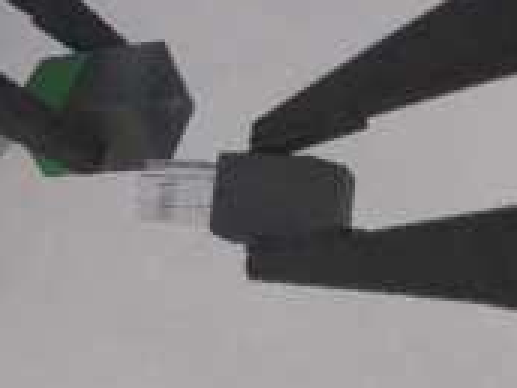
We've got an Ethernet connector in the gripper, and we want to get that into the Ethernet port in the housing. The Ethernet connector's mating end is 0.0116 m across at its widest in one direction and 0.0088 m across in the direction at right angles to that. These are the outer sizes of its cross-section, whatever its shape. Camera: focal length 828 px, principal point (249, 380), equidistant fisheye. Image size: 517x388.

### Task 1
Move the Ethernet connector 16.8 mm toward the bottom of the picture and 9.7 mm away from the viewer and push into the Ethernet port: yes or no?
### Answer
No. That move goes the wrong way. Swing the Ethernet connector's back end 5° toward the top of the picture and 5° toward the viewer, pivoting on its tip. Twist it 31° clockwise, as seen from its back end. Move the Ethernet connector 16.8 mm toward the top of the picture and 9.7 mm away from the viewer. Then guide it straight in.
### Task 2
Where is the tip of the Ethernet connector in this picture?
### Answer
(148, 193)
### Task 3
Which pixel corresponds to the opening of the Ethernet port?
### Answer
(164, 104)
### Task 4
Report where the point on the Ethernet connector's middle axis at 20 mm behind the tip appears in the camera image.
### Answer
(251, 199)
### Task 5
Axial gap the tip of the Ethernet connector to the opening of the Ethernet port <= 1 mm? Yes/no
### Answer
Yes
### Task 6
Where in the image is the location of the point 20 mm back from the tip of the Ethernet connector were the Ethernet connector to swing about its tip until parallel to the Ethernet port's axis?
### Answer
(247, 190)
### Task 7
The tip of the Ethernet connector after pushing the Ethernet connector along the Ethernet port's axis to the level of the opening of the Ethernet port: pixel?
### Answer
(144, 194)
